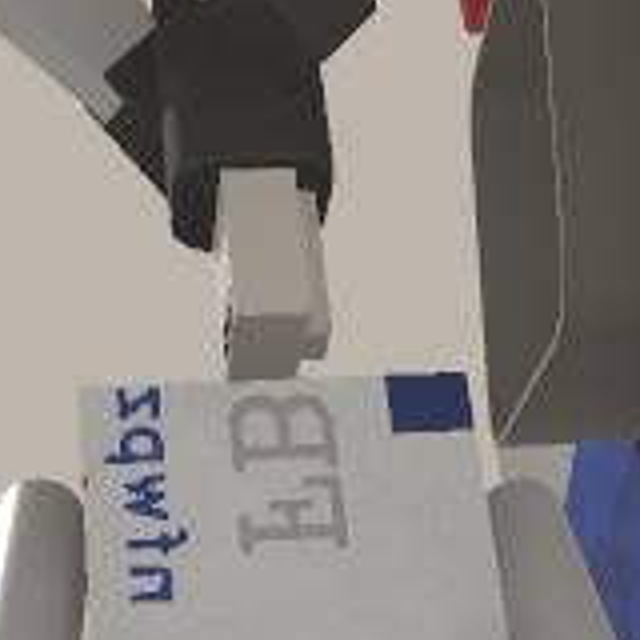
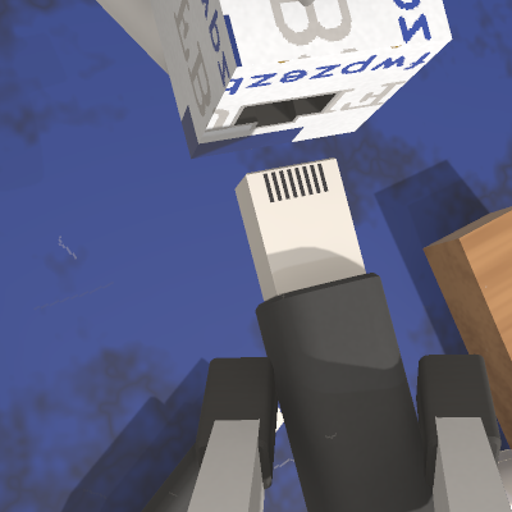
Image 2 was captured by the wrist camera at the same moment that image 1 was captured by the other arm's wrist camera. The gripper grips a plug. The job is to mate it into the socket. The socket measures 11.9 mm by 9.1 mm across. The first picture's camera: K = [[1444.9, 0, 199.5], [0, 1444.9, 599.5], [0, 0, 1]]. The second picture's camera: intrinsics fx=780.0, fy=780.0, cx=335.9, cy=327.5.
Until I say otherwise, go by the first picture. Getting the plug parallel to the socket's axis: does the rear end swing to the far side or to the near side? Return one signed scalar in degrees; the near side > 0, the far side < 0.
0
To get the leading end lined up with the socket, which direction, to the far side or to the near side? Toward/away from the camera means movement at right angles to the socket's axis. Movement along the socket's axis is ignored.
Far side
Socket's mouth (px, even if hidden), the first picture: (264, 434)
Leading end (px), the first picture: (267, 349)
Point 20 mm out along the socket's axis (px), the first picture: (244, 242)
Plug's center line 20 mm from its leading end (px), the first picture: (246, 163)
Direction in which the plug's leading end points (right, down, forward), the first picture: [0.08, 0.93, -0.36]
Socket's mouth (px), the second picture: (284, 109)
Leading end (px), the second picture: (284, 172)
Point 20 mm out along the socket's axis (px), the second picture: (325, 265)
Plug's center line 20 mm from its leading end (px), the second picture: (325, 328)
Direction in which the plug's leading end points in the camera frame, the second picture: [-0.25, -0.97, 0.00]
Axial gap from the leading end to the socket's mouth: 7.5 mm
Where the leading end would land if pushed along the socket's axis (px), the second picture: (269, 113)
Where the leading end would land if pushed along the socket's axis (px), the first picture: (275, 424)
